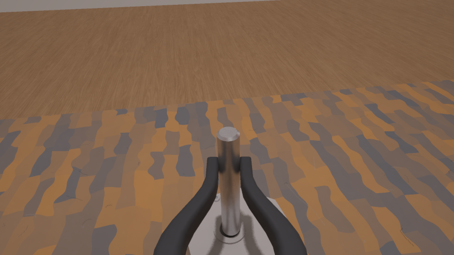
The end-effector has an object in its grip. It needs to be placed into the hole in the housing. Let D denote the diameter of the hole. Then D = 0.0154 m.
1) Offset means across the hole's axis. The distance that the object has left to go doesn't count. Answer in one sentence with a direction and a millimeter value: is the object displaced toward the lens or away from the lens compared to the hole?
It is displaced 2.4 mm toward the lens.
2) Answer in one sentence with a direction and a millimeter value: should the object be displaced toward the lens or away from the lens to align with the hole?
It should be displaced 2.4 mm away from the lens.
